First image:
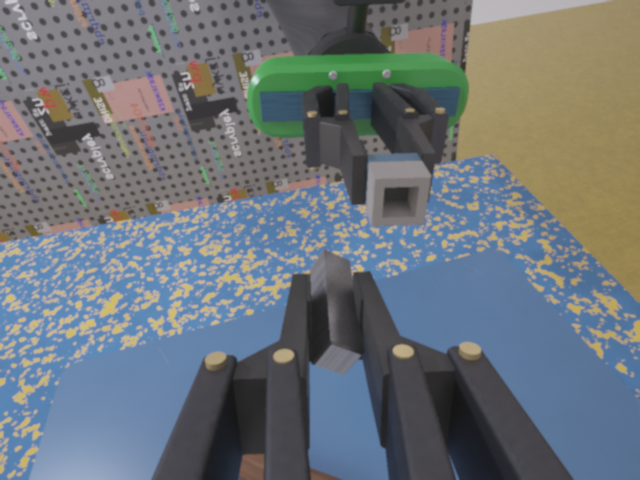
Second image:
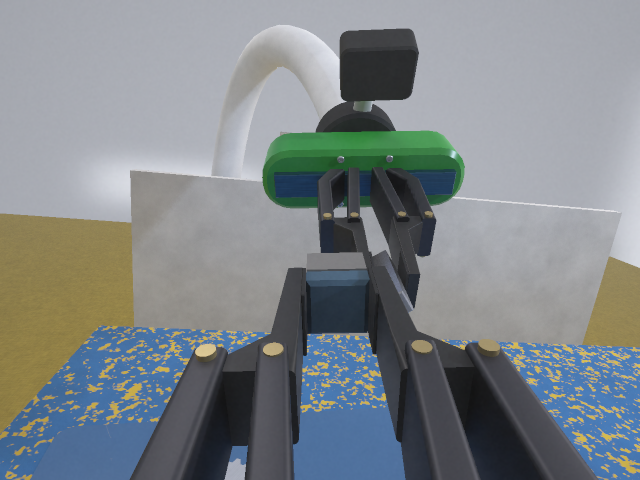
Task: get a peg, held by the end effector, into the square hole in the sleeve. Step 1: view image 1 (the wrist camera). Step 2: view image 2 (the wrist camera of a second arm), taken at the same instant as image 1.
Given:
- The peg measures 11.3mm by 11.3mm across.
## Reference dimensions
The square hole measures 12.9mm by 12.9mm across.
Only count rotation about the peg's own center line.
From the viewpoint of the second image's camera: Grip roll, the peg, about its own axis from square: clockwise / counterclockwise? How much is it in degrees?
30 deg counterclockwise
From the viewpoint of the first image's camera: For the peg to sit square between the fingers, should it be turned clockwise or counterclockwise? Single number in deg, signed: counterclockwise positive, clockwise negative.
30
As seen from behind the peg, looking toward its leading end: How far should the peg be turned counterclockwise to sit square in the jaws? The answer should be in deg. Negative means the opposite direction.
30
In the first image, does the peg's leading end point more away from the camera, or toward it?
Away
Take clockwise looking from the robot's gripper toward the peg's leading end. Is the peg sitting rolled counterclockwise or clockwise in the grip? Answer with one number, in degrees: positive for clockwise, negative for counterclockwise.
30
